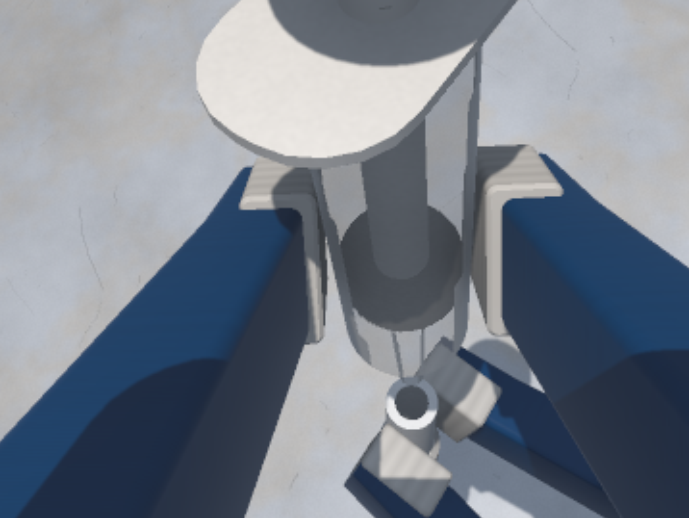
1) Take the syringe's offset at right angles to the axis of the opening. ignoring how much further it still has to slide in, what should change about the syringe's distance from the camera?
make it closer
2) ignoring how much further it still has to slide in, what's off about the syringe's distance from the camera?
it's too far
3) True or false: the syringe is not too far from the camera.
False
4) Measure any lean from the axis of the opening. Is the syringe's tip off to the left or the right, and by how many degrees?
The right, 3°
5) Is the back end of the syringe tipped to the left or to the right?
left
